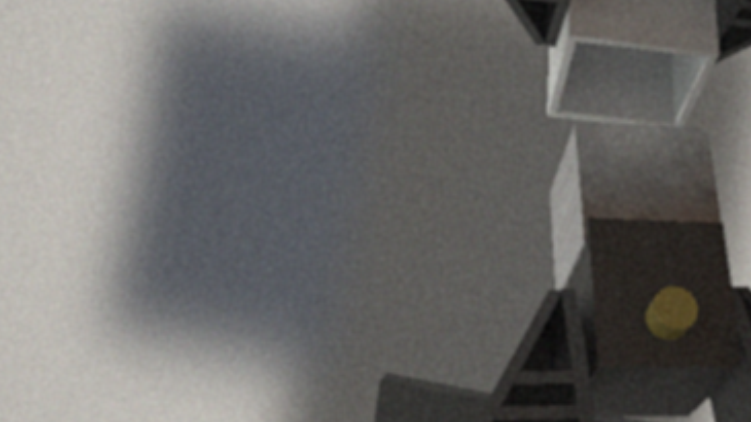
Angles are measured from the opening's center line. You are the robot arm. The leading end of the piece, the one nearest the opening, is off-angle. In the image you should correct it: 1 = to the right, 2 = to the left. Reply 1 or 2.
1
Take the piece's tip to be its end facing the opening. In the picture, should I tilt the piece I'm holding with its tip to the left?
No
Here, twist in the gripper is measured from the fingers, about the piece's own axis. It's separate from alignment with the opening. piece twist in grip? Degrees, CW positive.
+5°
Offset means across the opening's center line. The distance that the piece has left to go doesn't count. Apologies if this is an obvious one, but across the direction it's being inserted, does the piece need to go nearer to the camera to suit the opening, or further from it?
further
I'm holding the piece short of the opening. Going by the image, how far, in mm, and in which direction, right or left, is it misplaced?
0.6 mm, left
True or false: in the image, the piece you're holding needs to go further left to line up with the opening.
False
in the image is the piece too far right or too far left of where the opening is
too far left
